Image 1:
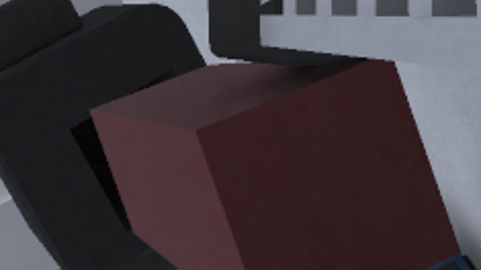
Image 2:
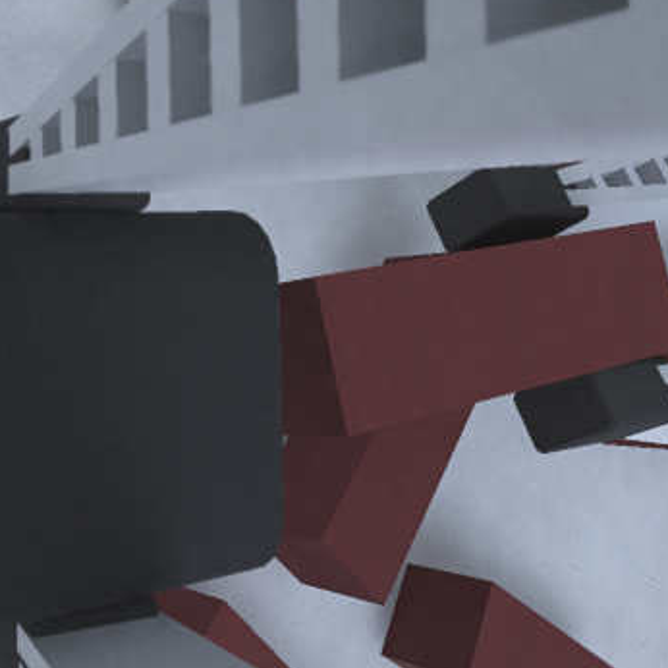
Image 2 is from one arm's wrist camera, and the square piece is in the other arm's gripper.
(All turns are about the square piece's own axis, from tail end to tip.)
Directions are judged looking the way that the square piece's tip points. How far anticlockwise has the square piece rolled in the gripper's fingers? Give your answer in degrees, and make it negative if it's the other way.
17
